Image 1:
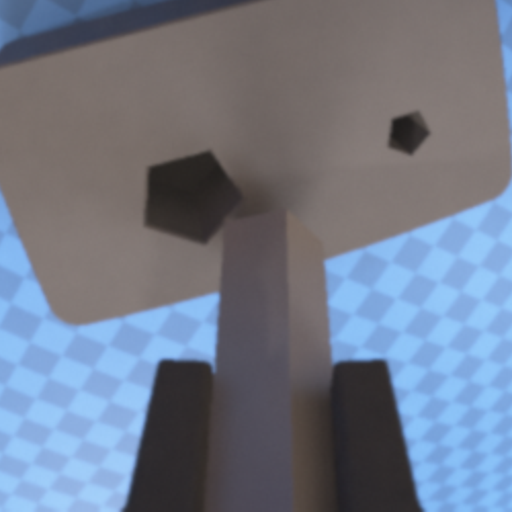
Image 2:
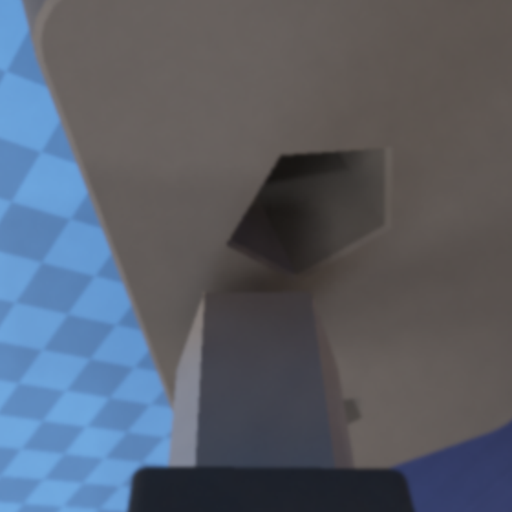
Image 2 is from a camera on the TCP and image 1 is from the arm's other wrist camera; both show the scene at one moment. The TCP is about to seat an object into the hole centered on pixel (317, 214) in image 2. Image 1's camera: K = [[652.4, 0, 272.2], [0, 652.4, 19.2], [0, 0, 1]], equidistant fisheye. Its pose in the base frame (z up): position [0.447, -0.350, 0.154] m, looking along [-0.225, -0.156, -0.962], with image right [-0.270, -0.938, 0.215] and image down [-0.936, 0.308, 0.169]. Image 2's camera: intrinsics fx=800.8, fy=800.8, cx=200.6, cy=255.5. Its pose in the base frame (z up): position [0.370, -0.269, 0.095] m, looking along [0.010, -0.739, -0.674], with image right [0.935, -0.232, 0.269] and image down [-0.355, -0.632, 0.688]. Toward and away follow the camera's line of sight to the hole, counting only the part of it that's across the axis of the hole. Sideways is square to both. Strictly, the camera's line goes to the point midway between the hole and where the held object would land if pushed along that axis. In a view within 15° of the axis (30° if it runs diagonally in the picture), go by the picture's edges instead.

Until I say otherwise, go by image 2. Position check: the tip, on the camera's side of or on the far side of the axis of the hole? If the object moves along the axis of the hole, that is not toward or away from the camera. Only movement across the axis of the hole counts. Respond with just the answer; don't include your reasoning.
Far side

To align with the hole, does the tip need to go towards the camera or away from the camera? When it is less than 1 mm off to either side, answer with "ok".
Towards

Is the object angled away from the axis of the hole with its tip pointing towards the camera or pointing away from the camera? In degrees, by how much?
Away, 18°

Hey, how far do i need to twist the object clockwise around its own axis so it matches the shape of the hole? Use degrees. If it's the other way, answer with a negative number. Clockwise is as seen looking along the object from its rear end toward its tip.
8

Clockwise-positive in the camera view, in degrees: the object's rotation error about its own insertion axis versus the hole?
-8°

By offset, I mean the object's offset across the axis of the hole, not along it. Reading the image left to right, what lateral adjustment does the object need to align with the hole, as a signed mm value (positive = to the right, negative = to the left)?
+14.2 mm

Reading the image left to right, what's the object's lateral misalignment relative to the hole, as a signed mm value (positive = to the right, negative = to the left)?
-14.2 mm

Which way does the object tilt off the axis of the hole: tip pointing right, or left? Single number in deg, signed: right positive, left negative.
11

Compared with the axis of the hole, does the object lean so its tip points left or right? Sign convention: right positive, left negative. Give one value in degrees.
11
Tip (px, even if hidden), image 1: (269, 241)
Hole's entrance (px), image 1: (191, 197)
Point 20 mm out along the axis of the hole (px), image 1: (202, 243)
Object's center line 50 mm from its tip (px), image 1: (269, 457)
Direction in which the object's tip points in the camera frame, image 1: [0.00, -0.46, 0.89]
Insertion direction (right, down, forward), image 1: [-0.22, -0.17, 0.96]
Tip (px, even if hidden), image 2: (257, 345)
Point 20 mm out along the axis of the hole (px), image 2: (385, 334)
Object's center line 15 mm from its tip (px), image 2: (260, 428)
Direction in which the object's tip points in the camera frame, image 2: [0.03, -0.55, 0.84]
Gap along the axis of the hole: 6.4 mm
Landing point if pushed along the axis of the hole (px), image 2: (242, 309)
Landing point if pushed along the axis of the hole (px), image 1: (263, 227)

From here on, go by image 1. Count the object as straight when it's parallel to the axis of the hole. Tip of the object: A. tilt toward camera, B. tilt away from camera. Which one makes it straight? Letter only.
B
